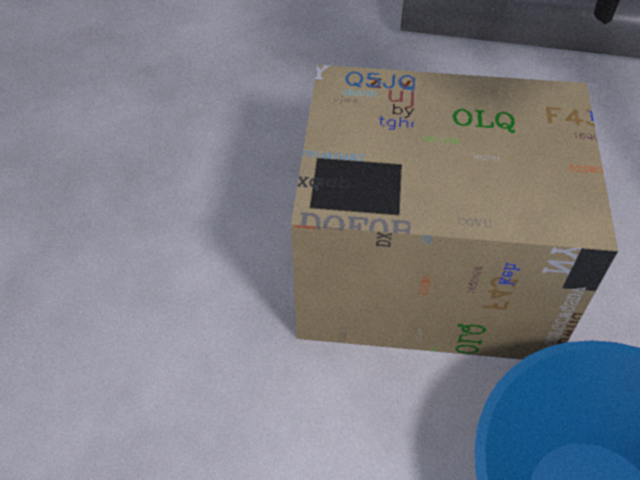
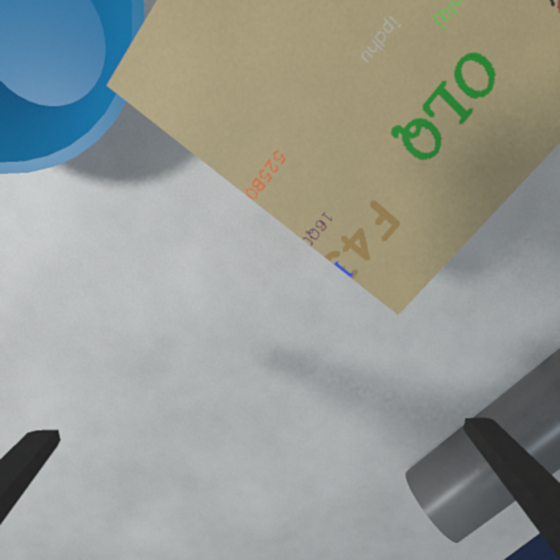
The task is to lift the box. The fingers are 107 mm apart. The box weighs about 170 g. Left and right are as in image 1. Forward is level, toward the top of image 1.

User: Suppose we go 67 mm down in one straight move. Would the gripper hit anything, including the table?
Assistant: No.
